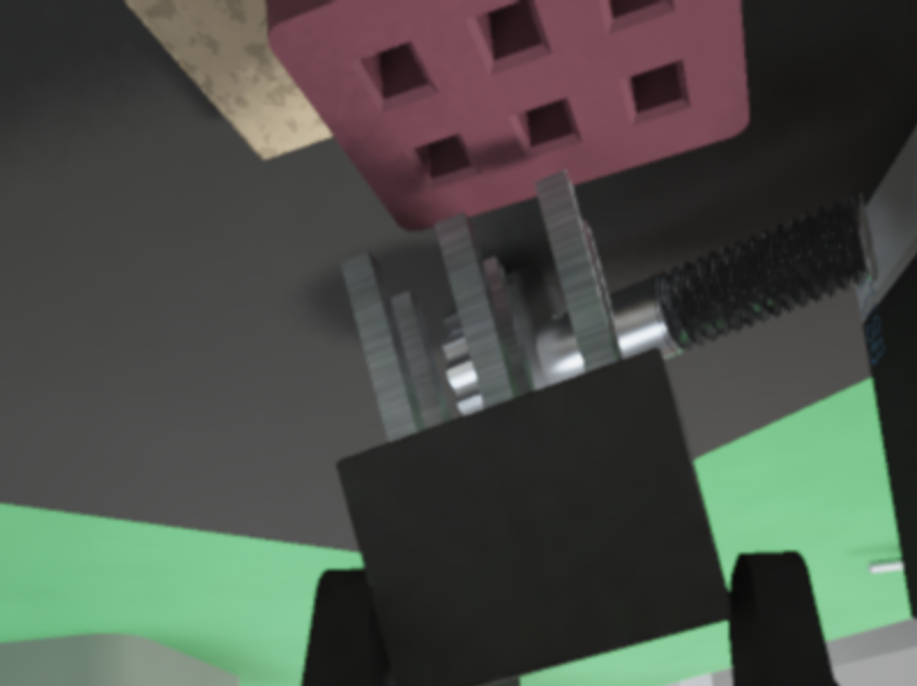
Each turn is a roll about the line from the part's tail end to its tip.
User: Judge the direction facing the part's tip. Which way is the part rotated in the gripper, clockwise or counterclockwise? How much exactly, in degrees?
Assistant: clockwise, 13 degrees
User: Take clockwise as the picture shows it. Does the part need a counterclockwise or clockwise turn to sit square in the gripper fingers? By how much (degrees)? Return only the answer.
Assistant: clockwise, 13 degrees
